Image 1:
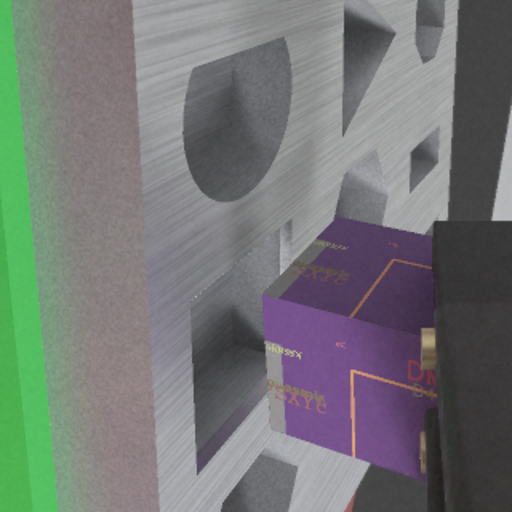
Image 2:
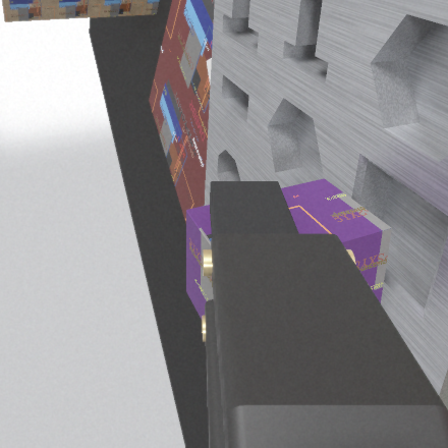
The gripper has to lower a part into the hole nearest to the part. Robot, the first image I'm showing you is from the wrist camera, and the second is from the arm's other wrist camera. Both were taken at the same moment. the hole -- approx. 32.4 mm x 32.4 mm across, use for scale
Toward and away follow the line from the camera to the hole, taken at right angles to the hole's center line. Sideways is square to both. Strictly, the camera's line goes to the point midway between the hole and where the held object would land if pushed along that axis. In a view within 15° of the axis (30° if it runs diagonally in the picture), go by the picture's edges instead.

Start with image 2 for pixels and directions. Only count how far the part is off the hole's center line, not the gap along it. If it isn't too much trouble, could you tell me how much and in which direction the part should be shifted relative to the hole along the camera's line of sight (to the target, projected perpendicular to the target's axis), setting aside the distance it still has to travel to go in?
6.4 mm toward the camera
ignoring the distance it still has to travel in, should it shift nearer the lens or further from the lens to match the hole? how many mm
nearer the lens, 6.4 mm
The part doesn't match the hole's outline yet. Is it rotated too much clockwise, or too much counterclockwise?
It's rotated too much counterclockwise.
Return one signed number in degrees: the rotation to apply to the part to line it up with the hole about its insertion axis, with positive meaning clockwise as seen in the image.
4
